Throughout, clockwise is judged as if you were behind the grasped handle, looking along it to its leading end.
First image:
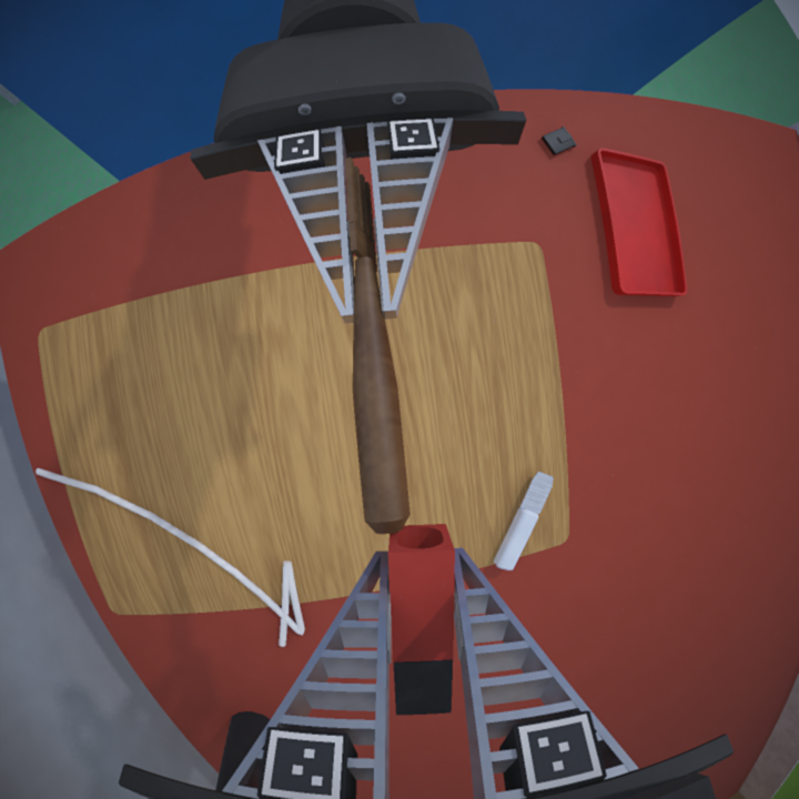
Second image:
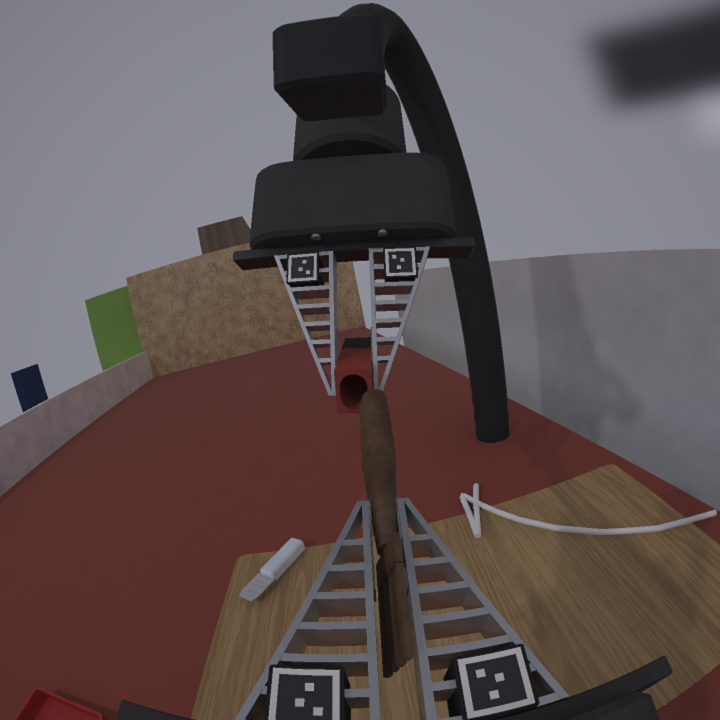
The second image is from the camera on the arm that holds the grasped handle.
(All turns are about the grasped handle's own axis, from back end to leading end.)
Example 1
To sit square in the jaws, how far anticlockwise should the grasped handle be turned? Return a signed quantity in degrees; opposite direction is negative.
17
